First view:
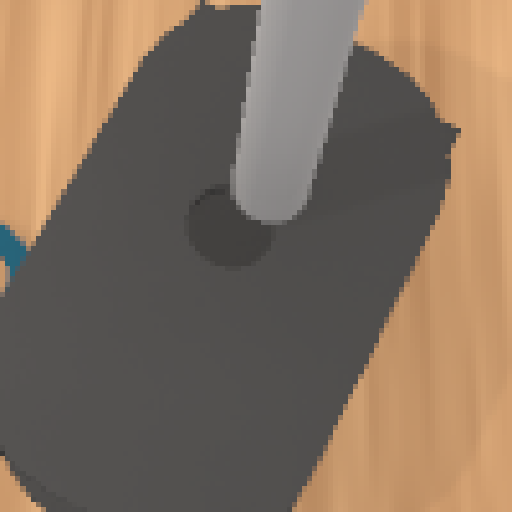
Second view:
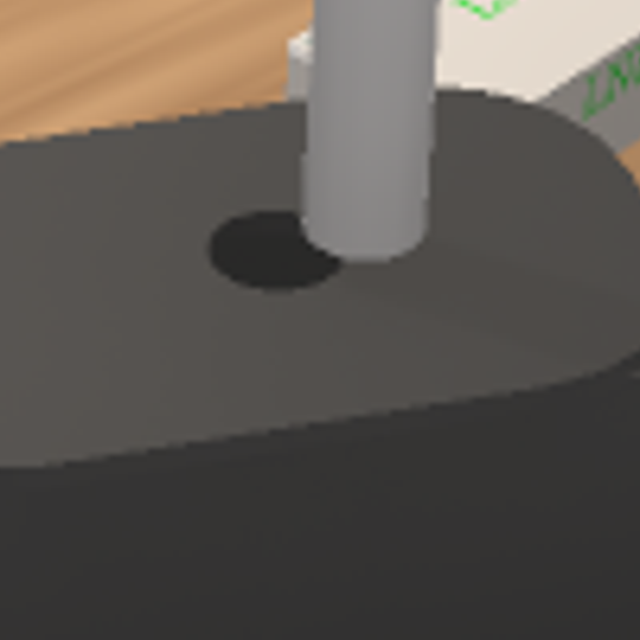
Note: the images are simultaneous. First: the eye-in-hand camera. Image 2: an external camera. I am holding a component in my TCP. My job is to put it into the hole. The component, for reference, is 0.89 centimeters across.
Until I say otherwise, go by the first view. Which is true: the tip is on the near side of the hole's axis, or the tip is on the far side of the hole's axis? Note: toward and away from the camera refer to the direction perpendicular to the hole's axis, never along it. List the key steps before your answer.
The first view: tip at [270, 187], hole at [230, 226]
The second view: tip at [363, 224], hole at [276, 250]
Let g be the gap along the axis, d the offset away from the first view's camera, and s the offset to the right in the first view
s ≈ 3.6 mm
In the first view it looks 5.5 mm out along the axis: 0.27 g + 0.96 d - 0.03 s = 5.5
In the second view it looks 2.1 mm out along the axis: 0.82 g + 0.32 d - 0.47 s = 2.1
Solving: g = 2.6 mm, d = 5.1 mm
Final answer: Far side
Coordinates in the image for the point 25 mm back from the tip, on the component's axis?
[285, 118]
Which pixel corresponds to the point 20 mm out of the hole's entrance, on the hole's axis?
[238, 177]
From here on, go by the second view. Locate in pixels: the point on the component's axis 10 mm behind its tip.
[370, 109]
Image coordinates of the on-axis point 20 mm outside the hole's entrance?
[286, 17]
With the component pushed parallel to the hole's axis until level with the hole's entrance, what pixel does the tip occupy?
[362, 254]
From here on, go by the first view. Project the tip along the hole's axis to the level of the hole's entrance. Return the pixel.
[269, 193]
